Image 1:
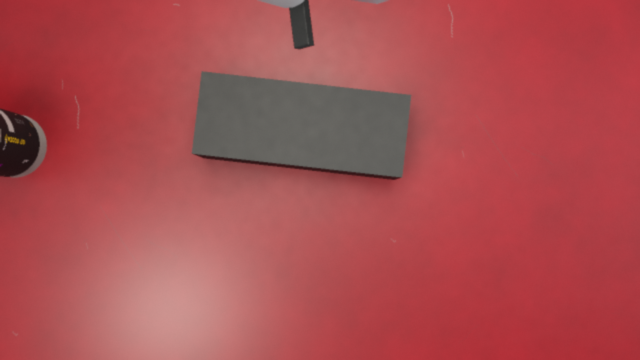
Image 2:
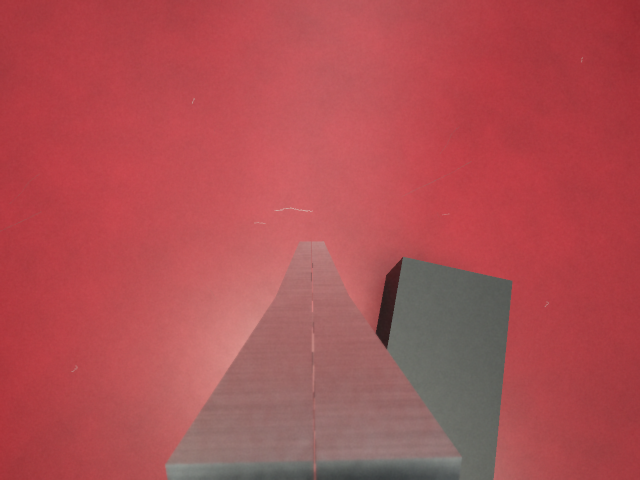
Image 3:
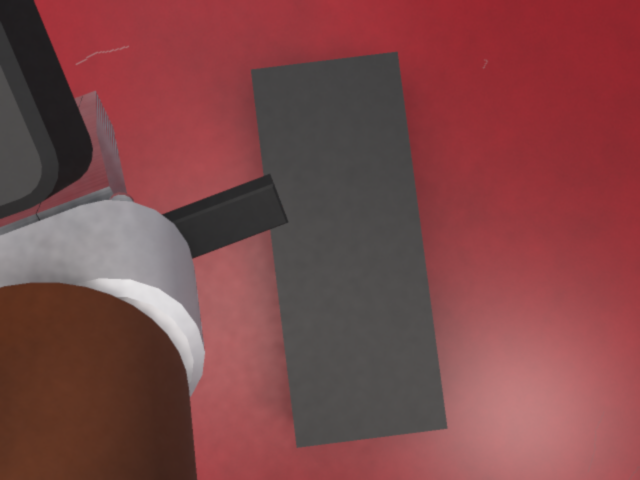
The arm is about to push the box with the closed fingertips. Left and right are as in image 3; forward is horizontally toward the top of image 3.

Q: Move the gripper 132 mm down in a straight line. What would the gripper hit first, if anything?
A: Nothing
